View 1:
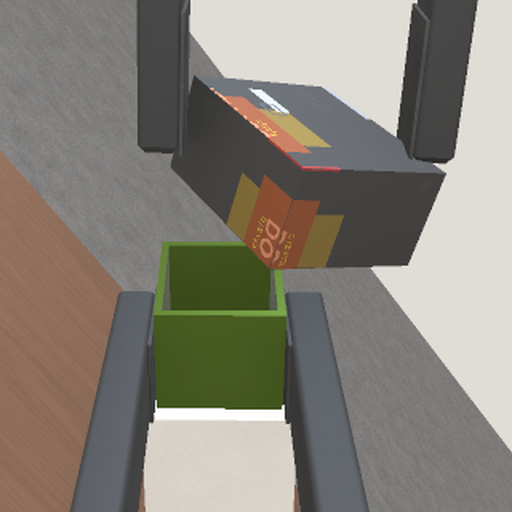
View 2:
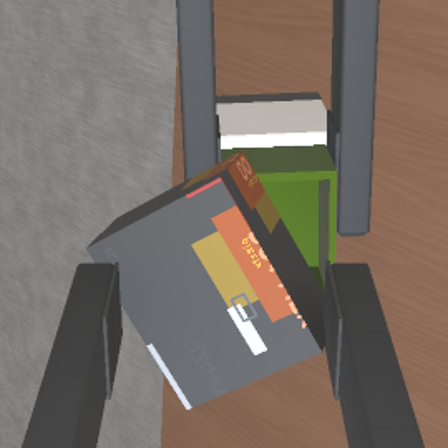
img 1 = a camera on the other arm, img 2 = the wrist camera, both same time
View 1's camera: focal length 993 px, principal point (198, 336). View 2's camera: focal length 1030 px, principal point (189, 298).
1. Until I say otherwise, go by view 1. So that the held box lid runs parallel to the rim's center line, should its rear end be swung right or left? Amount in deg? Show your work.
Leading end at (285, 216)
10 mm back along its center line: (302, 165)
If it were straight, that would be at (287, 163)
The difference has a component of 14.9 px right
At about 5.69 px/mm, that's 14.9 / 5.69 = 2.6 mm
Its rear end leans asin(2.6 / 10) = 15° that way, so its leading end points left
=> 15 degrees left
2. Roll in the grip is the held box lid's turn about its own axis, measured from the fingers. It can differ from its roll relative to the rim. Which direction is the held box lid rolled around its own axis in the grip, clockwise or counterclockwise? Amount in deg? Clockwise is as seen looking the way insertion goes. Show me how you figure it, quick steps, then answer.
Across its leading end, its midline runs from (215, 215) to (348, 216)
Square in the fingers, that would run from (205, 195) to (363, 236)
So it's rolled about 31° counterclockwise
=> 31 degrees counterclockwise
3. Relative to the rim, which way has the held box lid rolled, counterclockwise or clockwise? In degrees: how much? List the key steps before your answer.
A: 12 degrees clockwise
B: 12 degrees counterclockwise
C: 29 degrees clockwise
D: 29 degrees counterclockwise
Across its leading end, its midline runs from (215, 215) to (348, 216)
Matched to the rim, that would run from (205, 196) to (363, 235)
So it's rolled about 29° counterclockwise
=> D
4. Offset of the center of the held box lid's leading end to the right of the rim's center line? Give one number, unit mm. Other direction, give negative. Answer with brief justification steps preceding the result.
Leading end at (285, 216), rim at (219, 276)
Gap along the axis ≈ 12.6 mm
Pushed straight on, it lands at (282, 277)
Its miss has a component of 62.9 px right
Scale that way ≈ 5.31 px/mm
Offset = 62.9 / 5.31 = 11.8 mm
=> 11.8
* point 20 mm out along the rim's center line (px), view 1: (220, 176)
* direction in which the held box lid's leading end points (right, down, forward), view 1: [-0.25, 0.82, 0.51]
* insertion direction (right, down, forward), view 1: [0.01, 0.86, 0.51]
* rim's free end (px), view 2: (279, 242)
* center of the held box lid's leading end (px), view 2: (225, 264)
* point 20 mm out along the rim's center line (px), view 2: (288, 279)
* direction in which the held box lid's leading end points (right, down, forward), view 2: [0.26, -0.39, 0.88]
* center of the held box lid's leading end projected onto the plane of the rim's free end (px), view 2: (223, 241)
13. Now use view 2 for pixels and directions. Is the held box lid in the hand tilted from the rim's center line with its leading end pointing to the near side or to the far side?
far side
